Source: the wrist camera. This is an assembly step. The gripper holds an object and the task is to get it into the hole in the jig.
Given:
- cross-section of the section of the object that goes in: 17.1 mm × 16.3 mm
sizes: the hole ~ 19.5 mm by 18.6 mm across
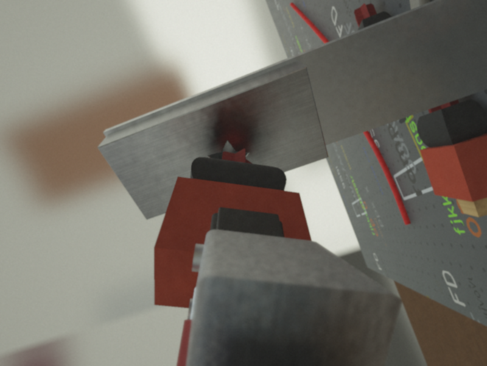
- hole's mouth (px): [228, 160]
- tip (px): [236, 161]
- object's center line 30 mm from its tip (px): [235, 198]
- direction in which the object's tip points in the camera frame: [0.00, -0.55, 0.83]
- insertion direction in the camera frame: [-0.06, -0.51, 0.86]
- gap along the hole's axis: 4.2 mm
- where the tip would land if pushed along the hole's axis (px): [236, 157]
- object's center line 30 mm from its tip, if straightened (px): [239, 195]
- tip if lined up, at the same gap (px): [229, 164]
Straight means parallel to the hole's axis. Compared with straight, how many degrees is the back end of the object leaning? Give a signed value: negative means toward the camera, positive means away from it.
+2.6°
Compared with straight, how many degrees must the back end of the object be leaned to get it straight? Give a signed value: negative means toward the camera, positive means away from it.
-2.6°
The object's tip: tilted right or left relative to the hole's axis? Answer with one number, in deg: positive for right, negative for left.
+3.7
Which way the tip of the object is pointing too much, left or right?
It points too much to the right.
